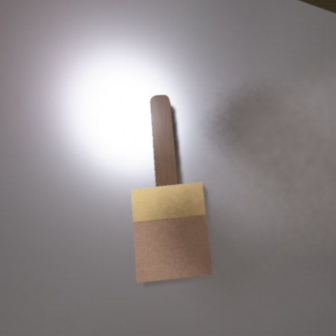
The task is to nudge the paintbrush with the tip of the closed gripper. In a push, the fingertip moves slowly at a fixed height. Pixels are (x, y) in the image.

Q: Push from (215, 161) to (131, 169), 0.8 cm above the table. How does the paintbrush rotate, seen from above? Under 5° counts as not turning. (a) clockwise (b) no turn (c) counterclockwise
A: c
